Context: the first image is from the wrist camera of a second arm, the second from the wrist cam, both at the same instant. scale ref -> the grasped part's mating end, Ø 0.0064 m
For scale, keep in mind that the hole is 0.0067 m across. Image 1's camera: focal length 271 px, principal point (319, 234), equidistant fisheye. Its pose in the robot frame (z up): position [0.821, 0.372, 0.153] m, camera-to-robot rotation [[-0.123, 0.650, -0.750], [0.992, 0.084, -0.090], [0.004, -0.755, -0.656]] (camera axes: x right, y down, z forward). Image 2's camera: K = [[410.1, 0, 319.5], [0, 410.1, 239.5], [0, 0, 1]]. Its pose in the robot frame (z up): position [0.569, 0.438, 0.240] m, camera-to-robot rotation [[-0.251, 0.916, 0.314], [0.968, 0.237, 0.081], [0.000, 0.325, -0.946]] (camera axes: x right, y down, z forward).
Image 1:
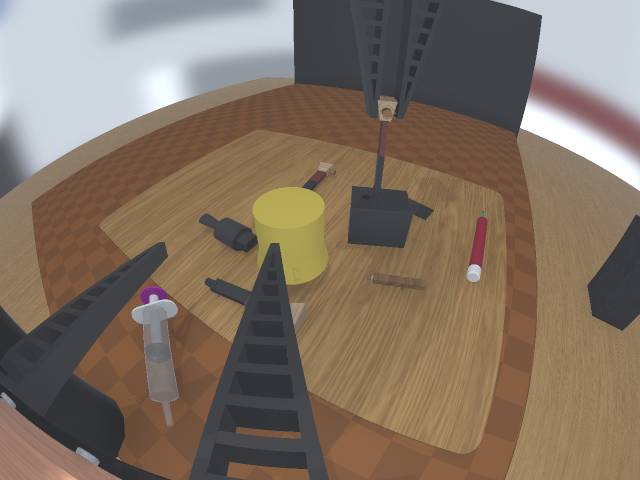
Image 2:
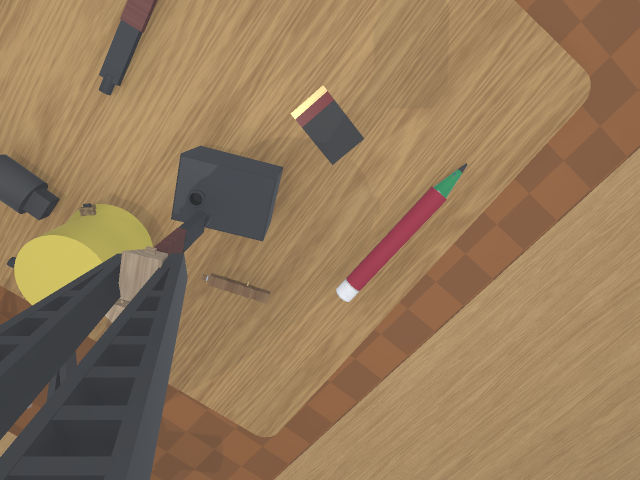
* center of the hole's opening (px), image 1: (366, 197)
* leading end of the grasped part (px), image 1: (375, 197)
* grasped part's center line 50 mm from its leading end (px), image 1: (382, 137)
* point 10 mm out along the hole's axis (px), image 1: (367, 186)
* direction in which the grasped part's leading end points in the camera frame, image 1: [0.01, 0.76, 0.65]
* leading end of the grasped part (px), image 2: (205, 217)
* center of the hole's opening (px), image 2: (195, 199)
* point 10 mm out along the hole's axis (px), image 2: (190, 203)
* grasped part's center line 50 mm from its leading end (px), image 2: (170, 250)
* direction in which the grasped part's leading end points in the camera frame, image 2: [0.01, -0.31, 0.95]
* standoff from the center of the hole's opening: 4.9 mm
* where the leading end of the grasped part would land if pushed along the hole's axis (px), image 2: (207, 215)
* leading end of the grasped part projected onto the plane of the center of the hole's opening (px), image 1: (375, 202)

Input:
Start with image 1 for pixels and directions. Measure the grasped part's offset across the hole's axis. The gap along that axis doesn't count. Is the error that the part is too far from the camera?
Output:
No

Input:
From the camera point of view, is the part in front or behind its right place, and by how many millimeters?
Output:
In front, 6.1 mm

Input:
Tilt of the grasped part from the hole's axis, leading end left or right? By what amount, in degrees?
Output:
right, 1 degree

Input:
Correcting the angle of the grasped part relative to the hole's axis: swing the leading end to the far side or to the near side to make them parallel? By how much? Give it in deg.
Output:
far side, 1 degree

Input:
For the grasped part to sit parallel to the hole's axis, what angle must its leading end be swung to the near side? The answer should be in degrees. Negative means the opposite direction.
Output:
-1

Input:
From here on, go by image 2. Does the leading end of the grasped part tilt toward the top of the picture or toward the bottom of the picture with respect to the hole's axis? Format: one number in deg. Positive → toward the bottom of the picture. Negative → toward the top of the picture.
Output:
1

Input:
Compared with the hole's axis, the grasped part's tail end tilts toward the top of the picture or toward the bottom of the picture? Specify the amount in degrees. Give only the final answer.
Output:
up, 1 degree
